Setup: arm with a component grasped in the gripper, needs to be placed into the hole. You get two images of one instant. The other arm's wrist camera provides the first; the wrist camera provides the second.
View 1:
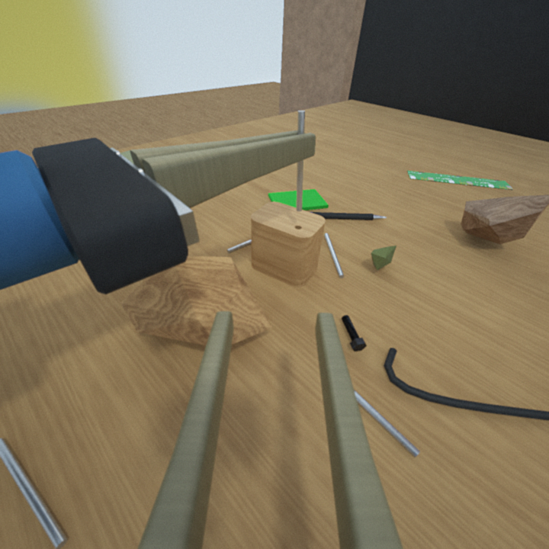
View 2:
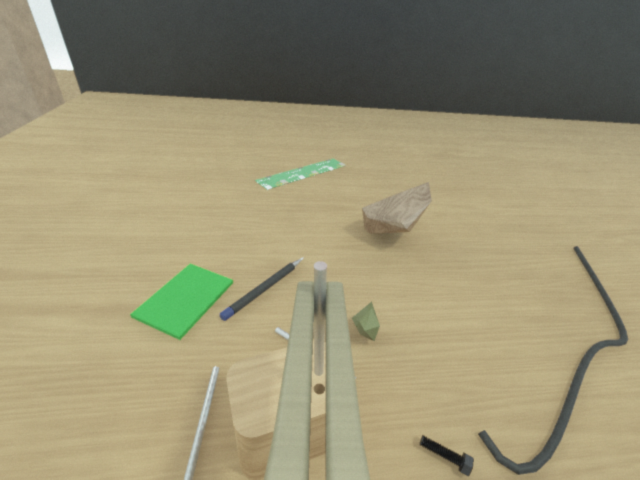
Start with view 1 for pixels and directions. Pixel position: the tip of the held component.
(299, 210)
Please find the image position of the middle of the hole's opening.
(298, 227)
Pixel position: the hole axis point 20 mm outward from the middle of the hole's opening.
(300, 203)
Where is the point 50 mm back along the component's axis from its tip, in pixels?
(300, 136)
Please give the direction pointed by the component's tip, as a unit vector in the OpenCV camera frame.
[0.03, 0.78, 0.63]
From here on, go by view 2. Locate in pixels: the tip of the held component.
(318, 371)
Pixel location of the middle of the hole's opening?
(319, 388)
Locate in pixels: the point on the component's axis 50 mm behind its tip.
(319, 295)
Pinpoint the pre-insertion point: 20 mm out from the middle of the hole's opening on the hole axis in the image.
(323, 364)
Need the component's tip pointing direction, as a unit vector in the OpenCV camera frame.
[-0.01, 0.78, 0.62]
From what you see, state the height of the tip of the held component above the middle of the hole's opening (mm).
13.6 mm
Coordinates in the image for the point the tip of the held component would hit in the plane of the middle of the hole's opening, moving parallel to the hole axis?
(316, 387)
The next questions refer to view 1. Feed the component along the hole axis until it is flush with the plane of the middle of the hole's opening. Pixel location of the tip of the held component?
(297, 226)
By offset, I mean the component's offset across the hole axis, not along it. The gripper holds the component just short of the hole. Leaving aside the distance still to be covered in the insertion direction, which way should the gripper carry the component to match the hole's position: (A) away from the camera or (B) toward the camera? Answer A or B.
B
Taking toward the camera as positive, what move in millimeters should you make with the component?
1.3 mm
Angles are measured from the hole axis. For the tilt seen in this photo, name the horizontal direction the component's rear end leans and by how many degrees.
Left, 4°
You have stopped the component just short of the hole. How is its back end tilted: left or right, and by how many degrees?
Left, 4°
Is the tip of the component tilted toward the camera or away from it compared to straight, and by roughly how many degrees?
Toward the camera, 2°
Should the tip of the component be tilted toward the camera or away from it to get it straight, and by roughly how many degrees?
Away from the camera, 2°
